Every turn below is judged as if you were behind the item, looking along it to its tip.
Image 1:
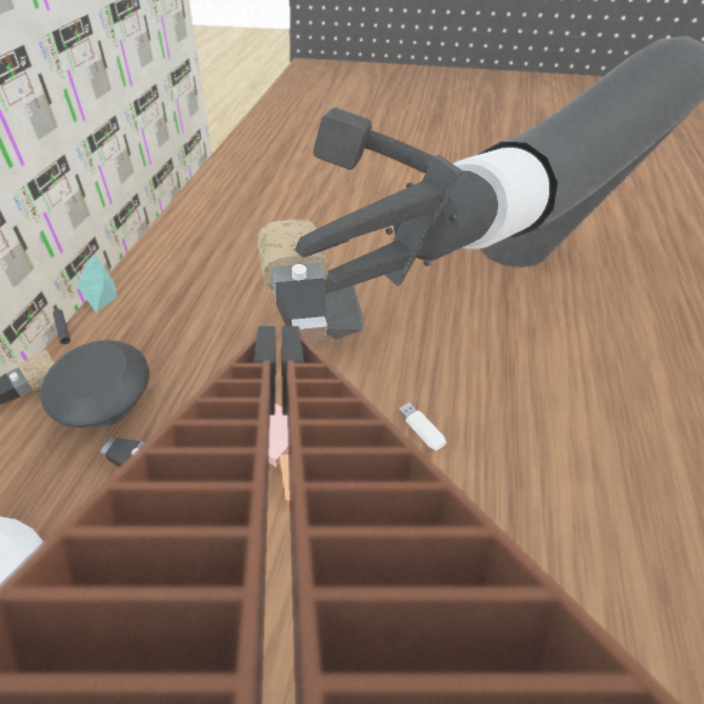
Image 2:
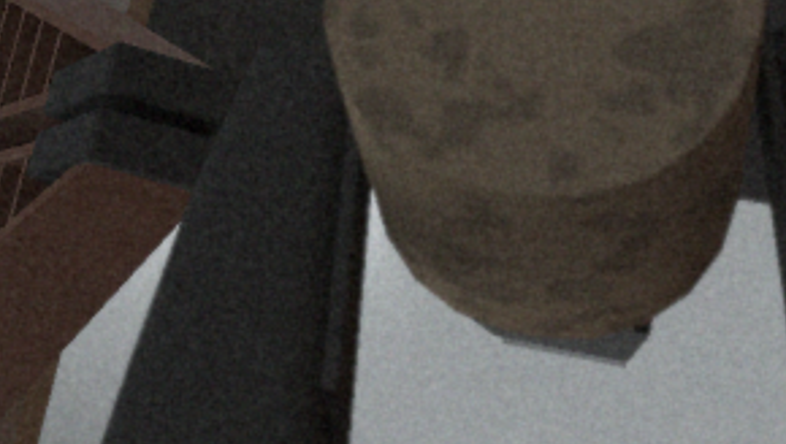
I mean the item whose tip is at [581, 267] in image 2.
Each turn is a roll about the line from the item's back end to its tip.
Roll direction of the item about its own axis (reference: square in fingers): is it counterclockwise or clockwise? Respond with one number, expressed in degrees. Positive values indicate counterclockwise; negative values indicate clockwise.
-12.2
